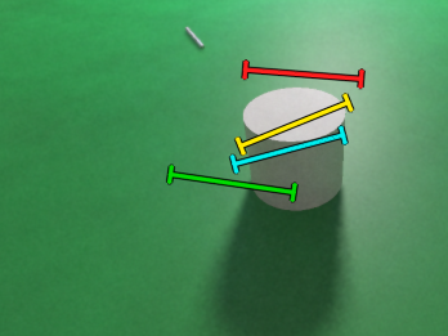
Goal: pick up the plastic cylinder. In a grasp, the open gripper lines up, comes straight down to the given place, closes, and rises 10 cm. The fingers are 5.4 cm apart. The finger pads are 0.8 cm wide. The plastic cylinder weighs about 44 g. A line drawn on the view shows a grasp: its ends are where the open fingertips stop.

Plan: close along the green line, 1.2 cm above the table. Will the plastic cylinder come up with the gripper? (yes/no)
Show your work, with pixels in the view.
Open fingertips: [170, 174] and [293, 192]
Way in: a finger hits the plastic cylinder at [293, 142].
Answer: no
